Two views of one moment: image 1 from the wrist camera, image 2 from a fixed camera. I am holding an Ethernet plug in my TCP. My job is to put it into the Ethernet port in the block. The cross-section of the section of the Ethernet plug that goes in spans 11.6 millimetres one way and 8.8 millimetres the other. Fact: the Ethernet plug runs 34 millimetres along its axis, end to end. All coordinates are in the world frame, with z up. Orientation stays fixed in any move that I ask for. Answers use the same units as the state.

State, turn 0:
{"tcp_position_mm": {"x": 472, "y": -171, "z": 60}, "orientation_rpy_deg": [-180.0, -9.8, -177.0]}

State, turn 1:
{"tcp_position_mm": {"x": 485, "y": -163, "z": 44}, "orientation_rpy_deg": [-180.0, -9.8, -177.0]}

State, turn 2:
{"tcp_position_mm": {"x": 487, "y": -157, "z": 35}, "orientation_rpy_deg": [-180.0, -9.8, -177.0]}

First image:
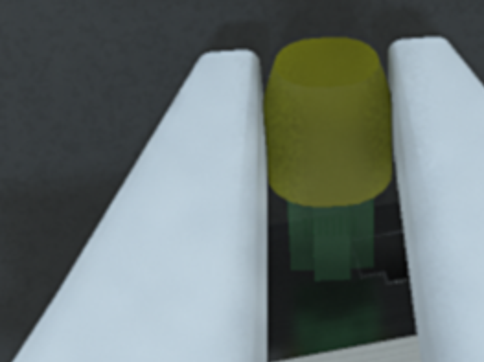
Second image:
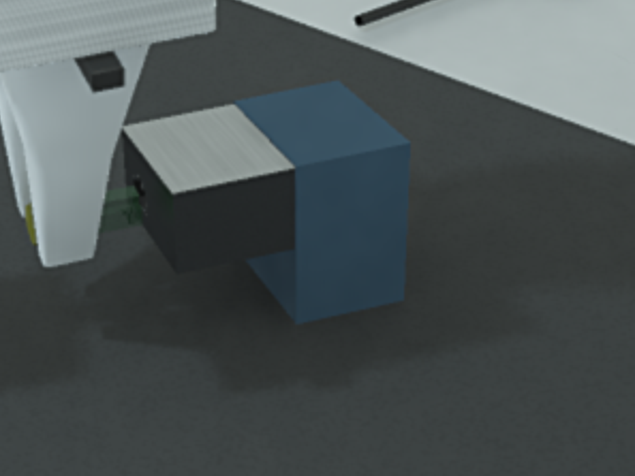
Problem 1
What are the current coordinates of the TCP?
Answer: {"x": 487, "y": -157, "z": 35}

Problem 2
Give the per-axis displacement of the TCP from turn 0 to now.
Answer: {"x": 15, "y": 14, "z": -25}

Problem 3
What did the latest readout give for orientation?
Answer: [-180.0, -9.8, -177.0]
